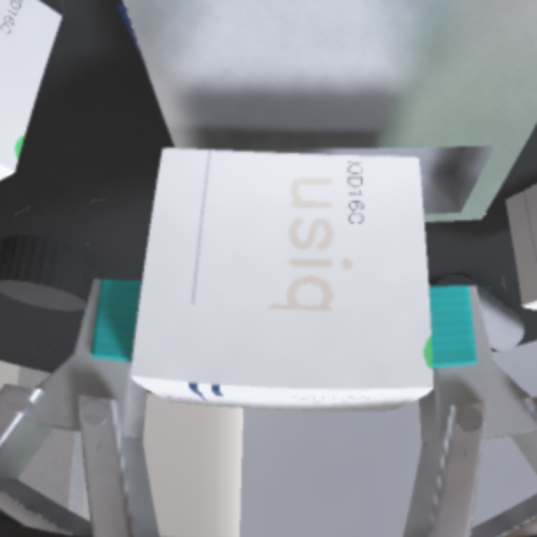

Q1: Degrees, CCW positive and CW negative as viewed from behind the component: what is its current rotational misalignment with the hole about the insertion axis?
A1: -2°
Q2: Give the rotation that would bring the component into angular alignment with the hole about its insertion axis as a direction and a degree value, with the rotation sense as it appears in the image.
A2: anticlockwise 2 deg
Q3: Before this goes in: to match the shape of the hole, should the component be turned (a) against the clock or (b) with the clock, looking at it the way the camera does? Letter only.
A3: a
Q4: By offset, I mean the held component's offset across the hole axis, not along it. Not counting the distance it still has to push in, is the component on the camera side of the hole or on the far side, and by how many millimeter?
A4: On the camera side, 15 mm.
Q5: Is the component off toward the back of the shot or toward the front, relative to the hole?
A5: Toward the front
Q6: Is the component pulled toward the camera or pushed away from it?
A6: pulled
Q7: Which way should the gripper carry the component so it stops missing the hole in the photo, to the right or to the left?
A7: It should carry it to the right.
